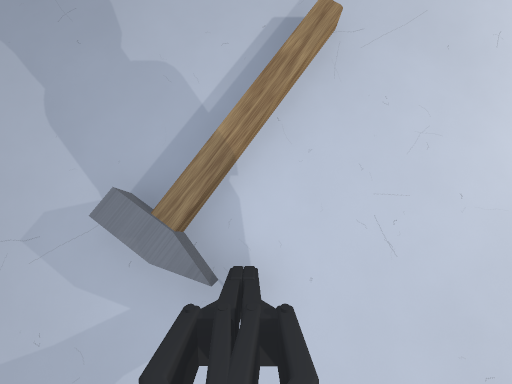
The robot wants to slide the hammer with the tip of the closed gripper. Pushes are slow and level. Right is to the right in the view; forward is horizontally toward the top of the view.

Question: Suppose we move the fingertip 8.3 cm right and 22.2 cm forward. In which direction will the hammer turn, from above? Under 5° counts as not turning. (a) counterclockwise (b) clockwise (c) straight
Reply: c

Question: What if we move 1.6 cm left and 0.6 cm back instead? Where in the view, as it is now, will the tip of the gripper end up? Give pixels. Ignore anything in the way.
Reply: (218, 295)

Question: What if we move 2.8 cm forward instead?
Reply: (244, 240)
